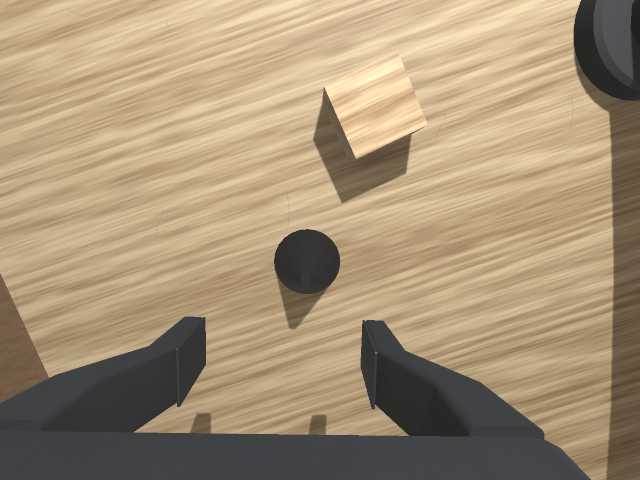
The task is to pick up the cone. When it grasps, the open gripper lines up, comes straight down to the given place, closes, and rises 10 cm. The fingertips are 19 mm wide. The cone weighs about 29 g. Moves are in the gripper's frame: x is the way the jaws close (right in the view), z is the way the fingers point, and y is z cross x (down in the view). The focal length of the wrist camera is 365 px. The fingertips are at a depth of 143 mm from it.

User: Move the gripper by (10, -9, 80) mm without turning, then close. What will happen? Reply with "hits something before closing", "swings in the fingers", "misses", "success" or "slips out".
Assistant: success
